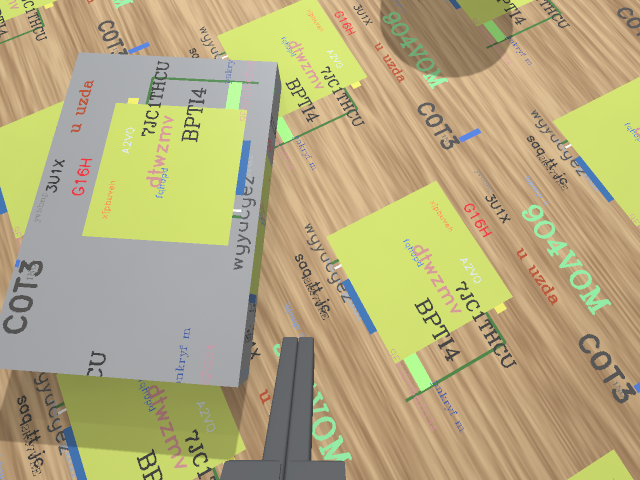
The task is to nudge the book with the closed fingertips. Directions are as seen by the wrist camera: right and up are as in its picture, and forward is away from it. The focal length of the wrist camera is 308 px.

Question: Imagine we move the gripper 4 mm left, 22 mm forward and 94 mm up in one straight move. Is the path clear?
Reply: Yes
